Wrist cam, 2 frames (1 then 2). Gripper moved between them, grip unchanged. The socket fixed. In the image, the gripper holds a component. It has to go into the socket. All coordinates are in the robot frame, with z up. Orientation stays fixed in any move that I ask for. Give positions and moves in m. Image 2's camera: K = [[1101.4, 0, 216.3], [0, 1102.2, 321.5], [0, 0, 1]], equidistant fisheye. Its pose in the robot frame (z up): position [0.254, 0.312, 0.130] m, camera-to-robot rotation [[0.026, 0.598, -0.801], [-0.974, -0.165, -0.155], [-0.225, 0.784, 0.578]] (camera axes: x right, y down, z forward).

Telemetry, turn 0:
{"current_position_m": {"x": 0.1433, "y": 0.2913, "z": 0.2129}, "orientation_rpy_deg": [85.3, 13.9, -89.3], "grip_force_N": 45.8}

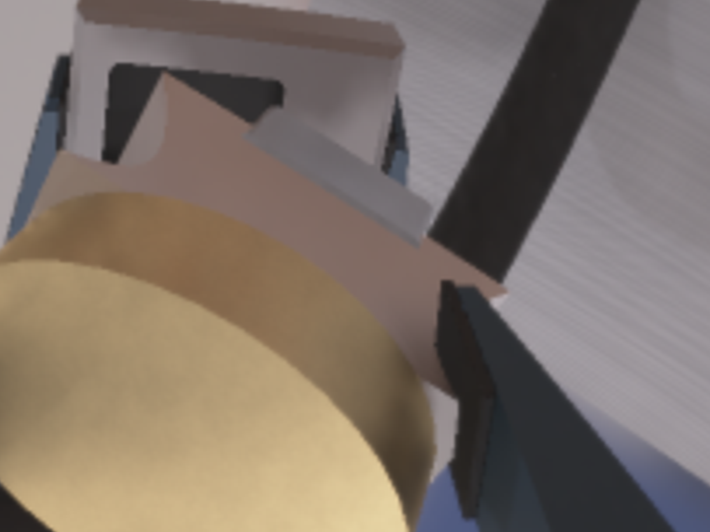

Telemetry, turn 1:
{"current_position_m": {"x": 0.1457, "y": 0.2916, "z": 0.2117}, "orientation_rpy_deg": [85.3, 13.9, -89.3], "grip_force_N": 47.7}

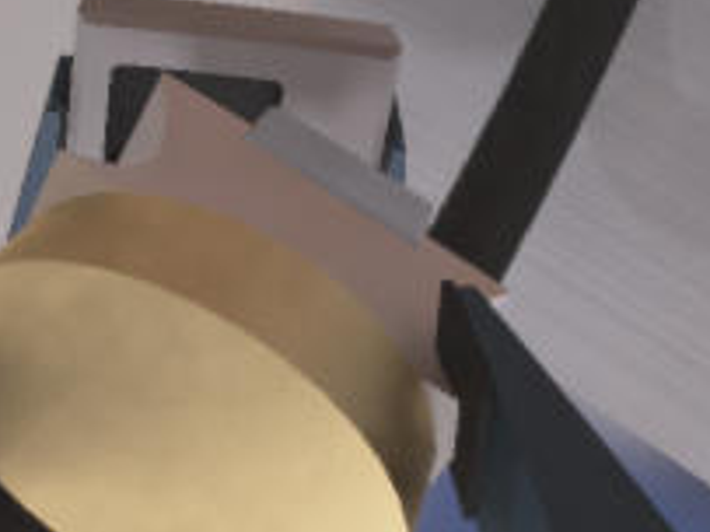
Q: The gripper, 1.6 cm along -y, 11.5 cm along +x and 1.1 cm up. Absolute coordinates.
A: {"x": 0.2607, "y": 0.2756, "z": 0.2227}
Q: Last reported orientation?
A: [85.3, 13.9, -89.3]
